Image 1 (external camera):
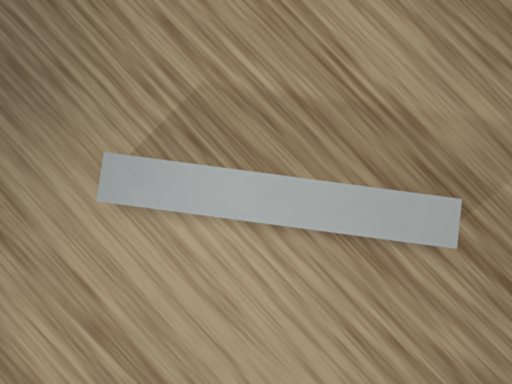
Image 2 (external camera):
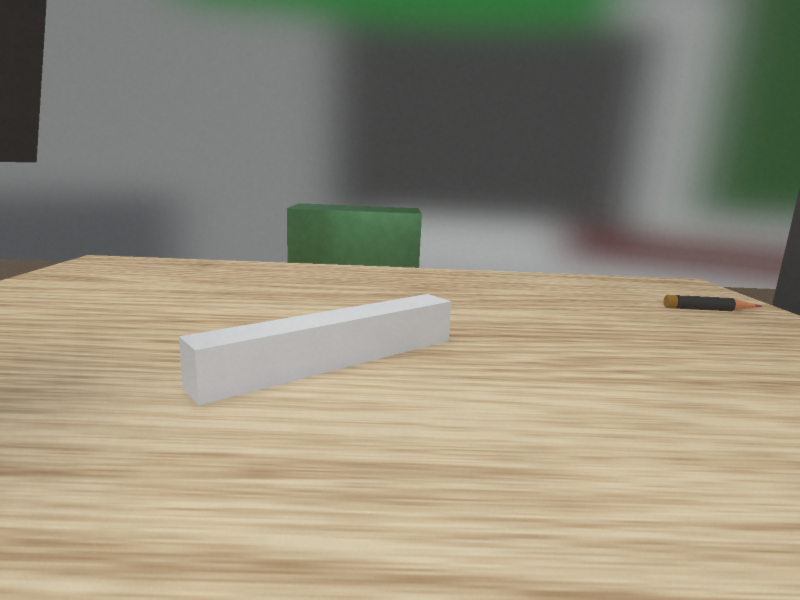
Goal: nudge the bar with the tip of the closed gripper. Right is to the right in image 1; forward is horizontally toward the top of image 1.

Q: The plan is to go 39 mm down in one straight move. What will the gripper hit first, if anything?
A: Nothing
